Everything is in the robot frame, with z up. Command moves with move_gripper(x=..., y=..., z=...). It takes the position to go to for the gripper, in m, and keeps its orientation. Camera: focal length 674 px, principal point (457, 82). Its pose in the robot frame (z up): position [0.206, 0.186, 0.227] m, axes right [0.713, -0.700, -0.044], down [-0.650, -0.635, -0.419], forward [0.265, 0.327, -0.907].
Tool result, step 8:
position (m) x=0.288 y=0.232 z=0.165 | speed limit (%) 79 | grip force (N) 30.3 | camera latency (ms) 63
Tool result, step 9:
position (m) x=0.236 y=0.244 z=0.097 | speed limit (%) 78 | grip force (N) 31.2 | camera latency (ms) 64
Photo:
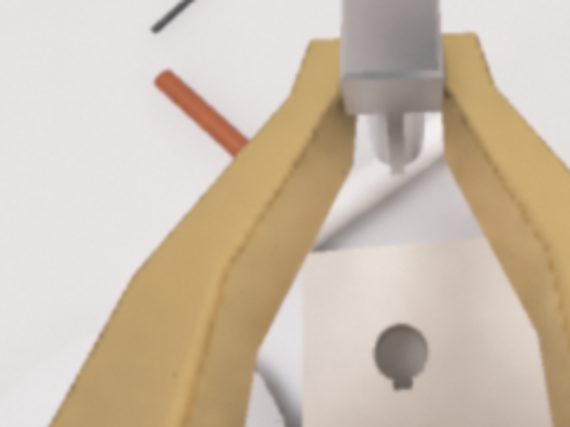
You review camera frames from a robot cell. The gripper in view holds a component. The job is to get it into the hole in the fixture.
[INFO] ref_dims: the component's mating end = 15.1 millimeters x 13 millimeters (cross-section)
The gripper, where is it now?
x=0.236 y=0.244 z=0.097
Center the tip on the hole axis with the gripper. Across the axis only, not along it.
move_gripper(x=0.206, y=0.211, z=0.097)
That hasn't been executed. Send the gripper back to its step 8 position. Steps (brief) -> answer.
Now at x=0.236 y=0.244 z=0.097
Move by x=0.052 y=-0.012 z=0.068
x: 0.236 + 0.052 = 0.288
y: 0.244 - 0.012 = 0.232
z: 0.097 + 0.068 = 0.165
Answer: move_gripper(x=0.288, y=0.232, z=0.165)
